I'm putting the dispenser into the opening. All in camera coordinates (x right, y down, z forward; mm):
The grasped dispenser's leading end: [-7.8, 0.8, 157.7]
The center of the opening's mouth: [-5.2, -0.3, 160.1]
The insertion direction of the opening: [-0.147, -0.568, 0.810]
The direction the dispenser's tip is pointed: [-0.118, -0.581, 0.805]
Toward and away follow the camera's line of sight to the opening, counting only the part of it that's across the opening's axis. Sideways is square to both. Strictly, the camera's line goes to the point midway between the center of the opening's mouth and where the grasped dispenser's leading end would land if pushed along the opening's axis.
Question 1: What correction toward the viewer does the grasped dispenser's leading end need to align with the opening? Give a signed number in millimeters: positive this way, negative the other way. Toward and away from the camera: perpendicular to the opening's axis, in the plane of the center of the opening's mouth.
-0.9

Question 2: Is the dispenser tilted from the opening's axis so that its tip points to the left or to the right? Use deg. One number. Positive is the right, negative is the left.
+2

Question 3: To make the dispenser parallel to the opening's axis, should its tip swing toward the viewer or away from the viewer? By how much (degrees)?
1° away

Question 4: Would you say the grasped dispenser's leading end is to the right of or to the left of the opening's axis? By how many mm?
2.9 mm left
